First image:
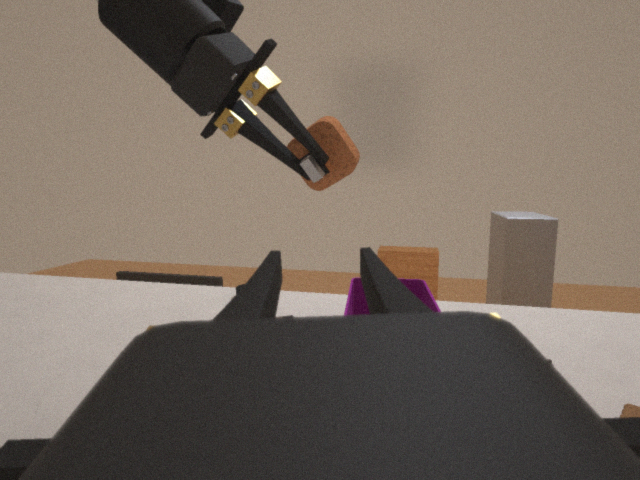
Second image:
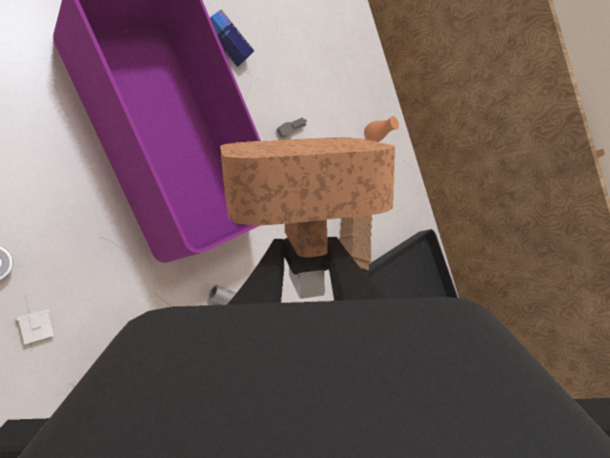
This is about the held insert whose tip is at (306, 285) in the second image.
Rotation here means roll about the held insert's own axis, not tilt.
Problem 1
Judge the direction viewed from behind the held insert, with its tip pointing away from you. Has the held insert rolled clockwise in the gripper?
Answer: no

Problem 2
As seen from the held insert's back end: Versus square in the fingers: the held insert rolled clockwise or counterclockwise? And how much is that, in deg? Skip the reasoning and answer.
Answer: counterclockwise, 12°

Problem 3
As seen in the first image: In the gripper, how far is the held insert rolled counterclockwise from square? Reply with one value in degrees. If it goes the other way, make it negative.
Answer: -12
